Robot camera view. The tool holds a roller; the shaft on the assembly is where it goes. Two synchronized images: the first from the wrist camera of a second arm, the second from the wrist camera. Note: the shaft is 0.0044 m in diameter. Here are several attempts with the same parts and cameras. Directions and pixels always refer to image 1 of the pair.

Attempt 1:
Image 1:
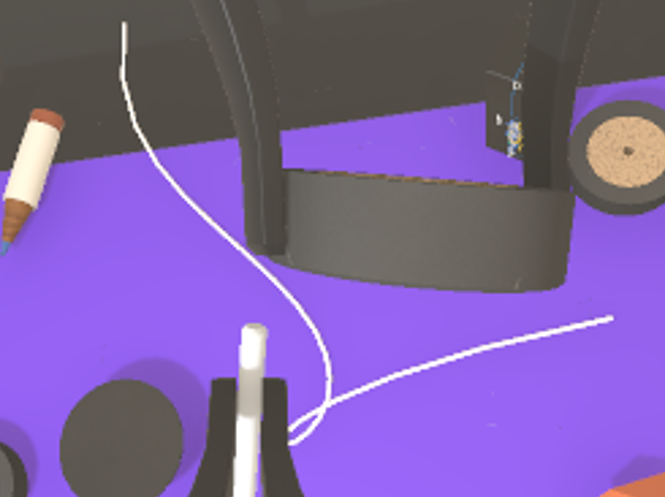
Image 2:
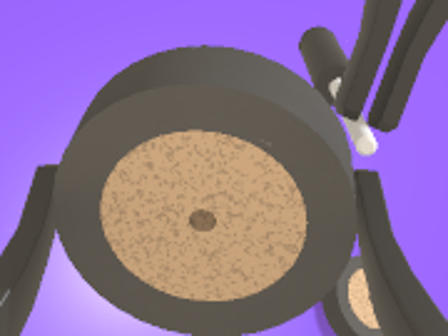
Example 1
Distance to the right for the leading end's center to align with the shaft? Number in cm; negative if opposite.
-2.65

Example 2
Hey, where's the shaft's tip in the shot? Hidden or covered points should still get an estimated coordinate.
[254, 325]

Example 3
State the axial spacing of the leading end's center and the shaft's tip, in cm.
0.74 cm

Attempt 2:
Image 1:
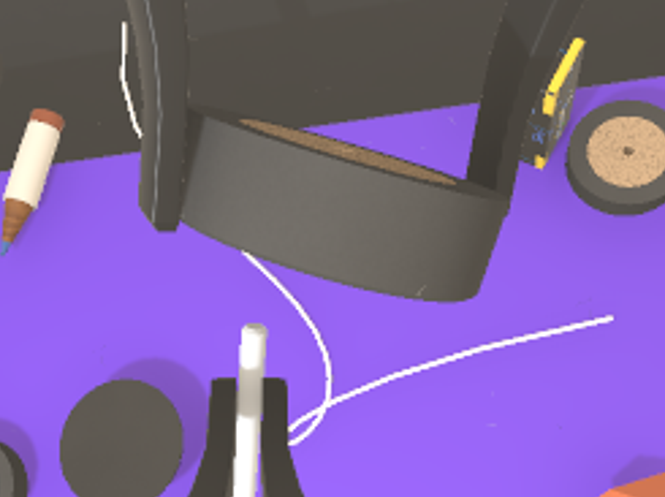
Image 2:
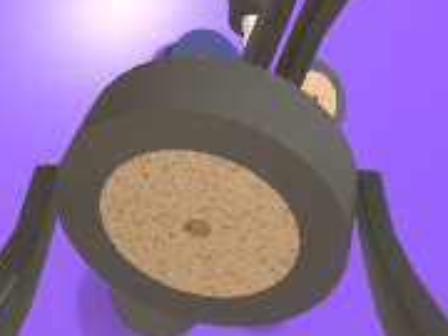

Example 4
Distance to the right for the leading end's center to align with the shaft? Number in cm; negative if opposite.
-0.97

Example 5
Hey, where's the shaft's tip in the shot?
[254, 325]

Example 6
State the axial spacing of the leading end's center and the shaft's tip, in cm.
1.49 cm

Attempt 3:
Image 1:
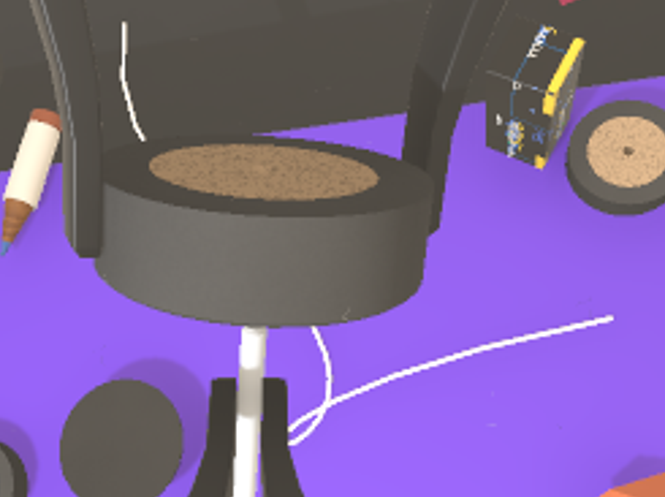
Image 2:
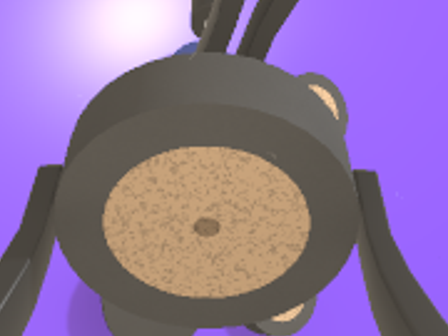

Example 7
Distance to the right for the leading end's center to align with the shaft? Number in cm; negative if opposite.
0.01

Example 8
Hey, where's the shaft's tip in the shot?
[254, 325]

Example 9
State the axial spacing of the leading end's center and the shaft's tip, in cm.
1.13 cm
